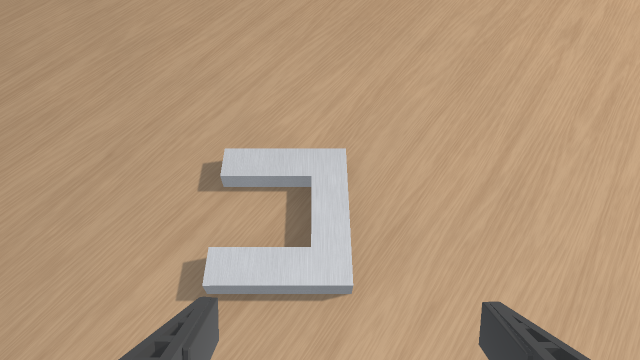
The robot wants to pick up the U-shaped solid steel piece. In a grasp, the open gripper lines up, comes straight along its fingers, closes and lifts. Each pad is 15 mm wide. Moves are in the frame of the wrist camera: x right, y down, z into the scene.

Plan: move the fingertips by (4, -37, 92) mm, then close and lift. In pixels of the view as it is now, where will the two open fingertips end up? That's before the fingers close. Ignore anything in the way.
(267, 193) and (421, 196)

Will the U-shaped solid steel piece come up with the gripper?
No
